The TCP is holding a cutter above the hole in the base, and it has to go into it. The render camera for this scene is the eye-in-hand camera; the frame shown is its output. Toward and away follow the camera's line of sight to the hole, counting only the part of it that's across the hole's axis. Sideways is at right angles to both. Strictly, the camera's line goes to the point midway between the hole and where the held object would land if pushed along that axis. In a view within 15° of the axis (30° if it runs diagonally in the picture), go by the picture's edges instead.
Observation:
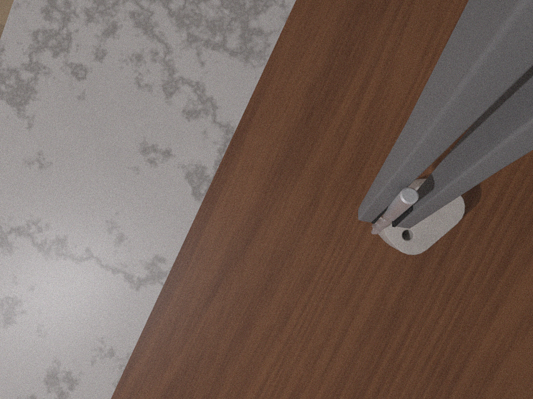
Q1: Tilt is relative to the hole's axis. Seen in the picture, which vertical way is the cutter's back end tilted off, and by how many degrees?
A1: Up, 11.5°
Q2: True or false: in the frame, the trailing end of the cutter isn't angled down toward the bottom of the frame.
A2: True
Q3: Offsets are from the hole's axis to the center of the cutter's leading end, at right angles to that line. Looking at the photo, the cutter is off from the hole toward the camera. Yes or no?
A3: Yes
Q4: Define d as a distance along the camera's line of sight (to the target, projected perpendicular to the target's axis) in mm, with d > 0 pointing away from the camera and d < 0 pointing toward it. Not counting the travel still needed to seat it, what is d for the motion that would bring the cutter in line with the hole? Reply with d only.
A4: 17
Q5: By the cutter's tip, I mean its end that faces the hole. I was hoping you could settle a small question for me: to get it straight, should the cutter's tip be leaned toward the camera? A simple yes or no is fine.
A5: Yes
